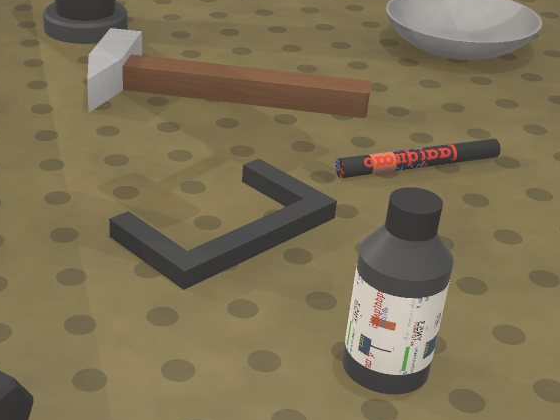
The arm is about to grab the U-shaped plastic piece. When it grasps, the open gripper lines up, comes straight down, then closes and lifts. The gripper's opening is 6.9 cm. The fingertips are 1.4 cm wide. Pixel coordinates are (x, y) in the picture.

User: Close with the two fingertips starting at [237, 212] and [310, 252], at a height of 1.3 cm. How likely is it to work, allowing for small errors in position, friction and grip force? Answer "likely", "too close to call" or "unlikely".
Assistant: too close to call
